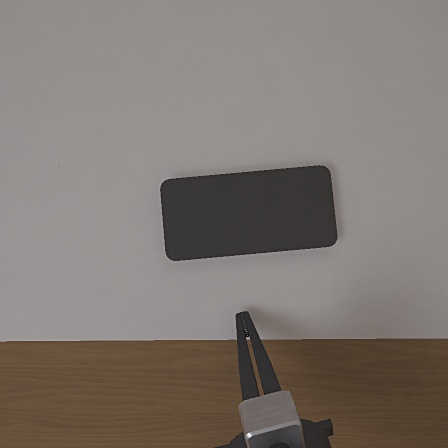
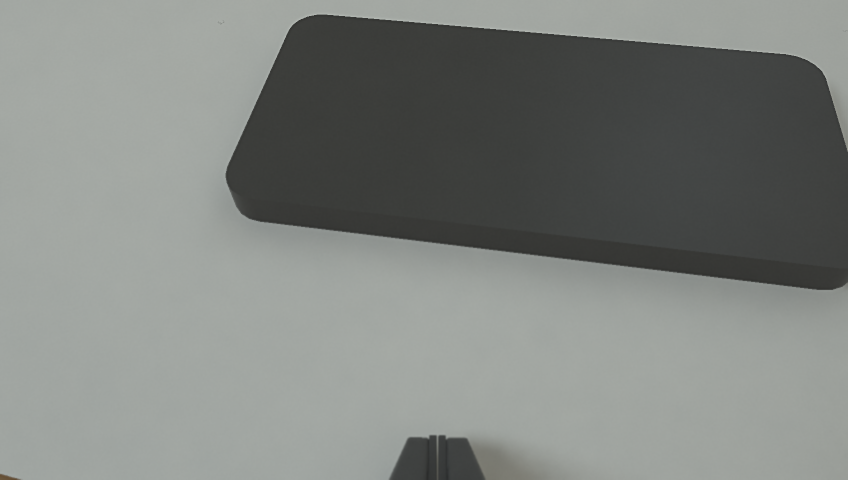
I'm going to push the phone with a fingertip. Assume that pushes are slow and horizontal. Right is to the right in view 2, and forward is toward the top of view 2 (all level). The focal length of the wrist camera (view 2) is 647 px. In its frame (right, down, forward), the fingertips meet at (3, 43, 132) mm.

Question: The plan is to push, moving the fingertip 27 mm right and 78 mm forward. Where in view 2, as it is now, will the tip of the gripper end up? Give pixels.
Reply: (532, 167)

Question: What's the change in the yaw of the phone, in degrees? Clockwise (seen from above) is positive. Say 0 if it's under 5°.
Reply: 0
